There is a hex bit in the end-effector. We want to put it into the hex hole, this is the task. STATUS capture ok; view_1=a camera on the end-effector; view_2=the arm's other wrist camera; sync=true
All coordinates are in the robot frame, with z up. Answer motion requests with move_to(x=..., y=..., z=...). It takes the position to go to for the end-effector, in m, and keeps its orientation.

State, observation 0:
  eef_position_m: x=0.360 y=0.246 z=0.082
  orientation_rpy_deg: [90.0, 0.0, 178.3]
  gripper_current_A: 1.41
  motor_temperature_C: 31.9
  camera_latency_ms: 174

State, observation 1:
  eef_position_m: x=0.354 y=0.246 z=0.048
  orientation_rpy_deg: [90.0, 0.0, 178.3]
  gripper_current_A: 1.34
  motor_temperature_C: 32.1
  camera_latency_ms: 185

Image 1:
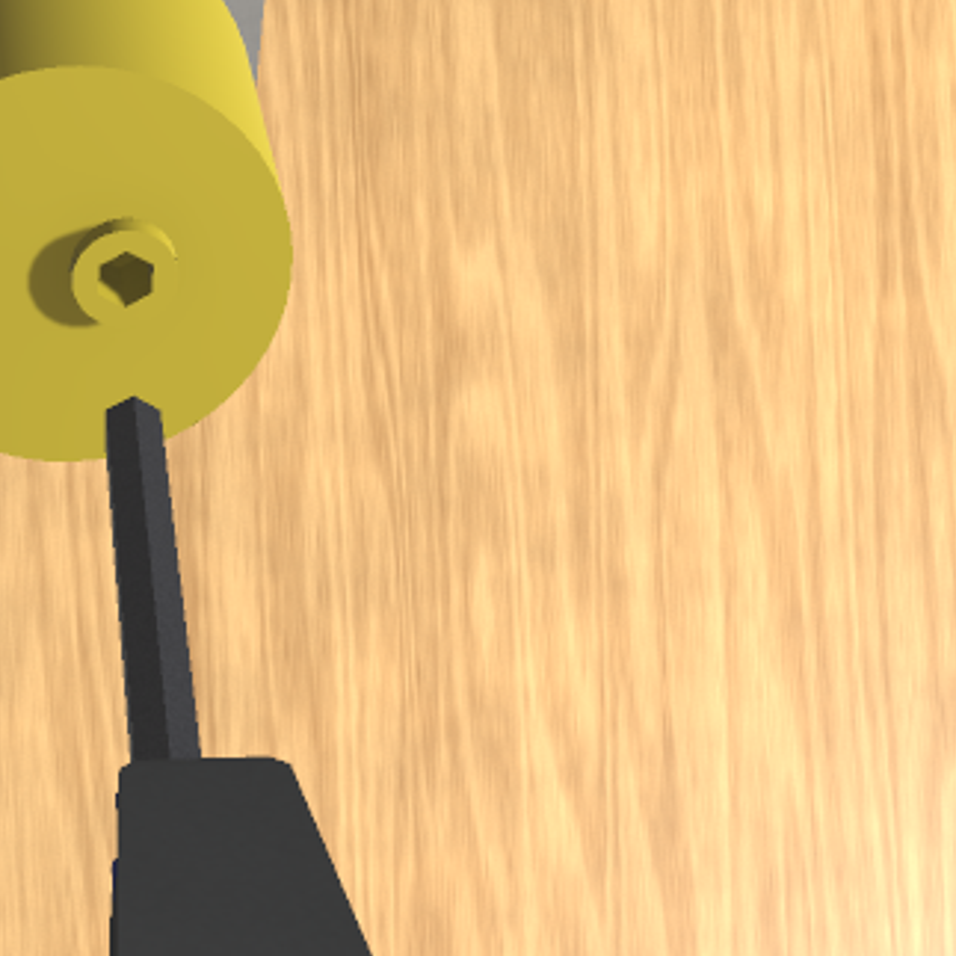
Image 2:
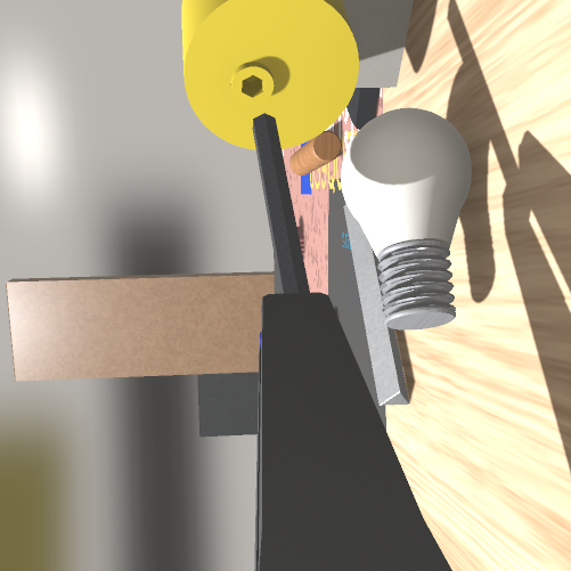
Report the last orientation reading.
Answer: [90.0, 0.0, 178.3]

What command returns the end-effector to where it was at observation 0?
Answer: move_to(x=0.360, y=0.246, z=0.082)
